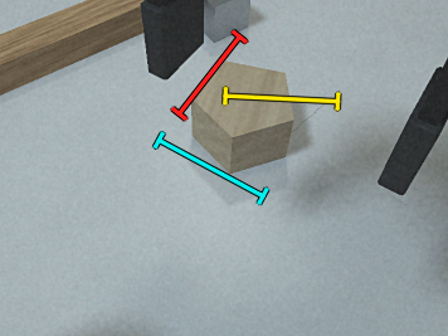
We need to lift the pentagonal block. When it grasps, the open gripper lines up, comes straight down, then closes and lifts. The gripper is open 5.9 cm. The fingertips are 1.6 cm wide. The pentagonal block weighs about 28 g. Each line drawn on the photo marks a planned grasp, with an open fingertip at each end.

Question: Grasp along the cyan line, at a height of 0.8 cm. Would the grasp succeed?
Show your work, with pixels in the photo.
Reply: Open fingertips: (159, 140) and (262, 196)
Way in: clear.
The fingers overlap it by 2.1 cm from their tips.
They only catch its edge, so the first finger pushes it aside.
Answer: No.
